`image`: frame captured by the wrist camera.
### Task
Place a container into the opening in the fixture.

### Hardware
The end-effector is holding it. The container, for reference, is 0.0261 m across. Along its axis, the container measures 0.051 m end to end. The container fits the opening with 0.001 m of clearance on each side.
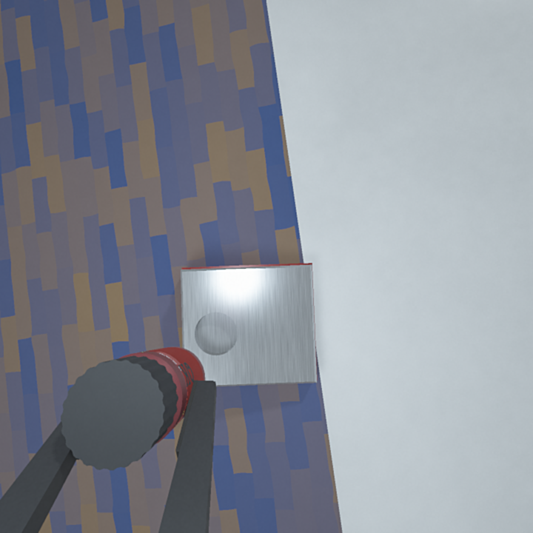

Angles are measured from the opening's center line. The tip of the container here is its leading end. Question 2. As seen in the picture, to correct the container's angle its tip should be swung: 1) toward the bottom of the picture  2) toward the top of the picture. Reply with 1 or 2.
2
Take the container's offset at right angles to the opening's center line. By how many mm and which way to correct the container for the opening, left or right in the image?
4.4 mm right
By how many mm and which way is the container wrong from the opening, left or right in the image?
4.4 mm left
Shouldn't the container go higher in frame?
Yes
